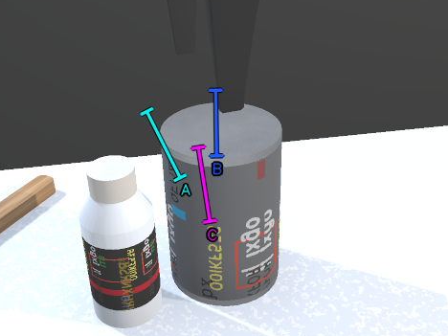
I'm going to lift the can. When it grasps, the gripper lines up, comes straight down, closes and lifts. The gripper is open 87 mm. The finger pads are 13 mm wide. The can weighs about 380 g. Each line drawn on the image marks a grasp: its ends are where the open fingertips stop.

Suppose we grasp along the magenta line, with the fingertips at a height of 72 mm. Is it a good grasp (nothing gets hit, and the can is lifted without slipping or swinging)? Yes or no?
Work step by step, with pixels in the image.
Open fingertips: (198, 147) and (209, 221)
Way in: clear.
The fingers overlap it by 38 mm from their tips.
Width at the pads: 72 mm
Once gripped, the pads press on it about 5° from head-on.
Weight: about 380 g
Center of mass: (222, 202), 12 mm horizontally from the middle of where it's gripped
The pads can hold that.
Answer: Yes
